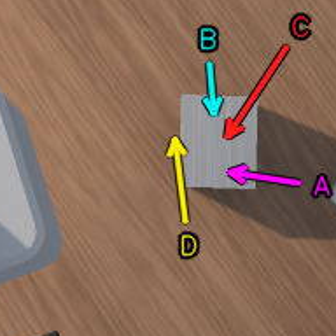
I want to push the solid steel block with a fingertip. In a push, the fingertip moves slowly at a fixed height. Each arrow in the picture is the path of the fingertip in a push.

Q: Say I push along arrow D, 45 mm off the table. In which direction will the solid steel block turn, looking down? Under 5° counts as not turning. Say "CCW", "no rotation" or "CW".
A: CW
